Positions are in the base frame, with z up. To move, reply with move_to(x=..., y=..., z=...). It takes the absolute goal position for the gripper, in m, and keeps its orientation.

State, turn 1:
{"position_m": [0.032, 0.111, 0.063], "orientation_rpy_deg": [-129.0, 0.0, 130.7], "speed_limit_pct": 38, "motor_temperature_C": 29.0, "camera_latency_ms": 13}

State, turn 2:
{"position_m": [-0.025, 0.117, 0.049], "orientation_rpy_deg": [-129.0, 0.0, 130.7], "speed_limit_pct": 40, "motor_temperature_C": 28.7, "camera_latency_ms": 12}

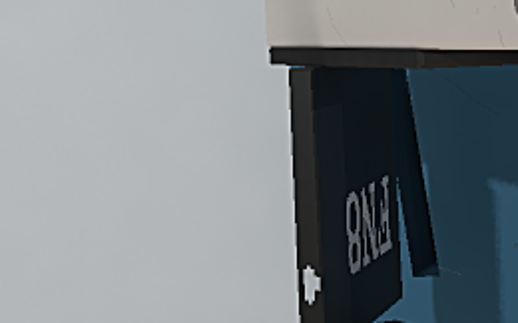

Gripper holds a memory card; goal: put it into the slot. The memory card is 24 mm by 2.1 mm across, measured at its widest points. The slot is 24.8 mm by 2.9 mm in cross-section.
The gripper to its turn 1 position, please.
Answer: move_to(x=0.032, y=0.111, z=0.063)

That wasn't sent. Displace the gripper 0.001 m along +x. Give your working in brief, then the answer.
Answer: Now at [-0.025, 0.117, 0.049]
Move by [0.001, 0.000, 0.000]
x: -0.025 + 0.001 = -0.024
y: 0.117 + 0.000 = 0.117
z: 0.049 + 0.000 = 0.049
Answer: move_to(x=-0.024, y=0.117, z=0.049)
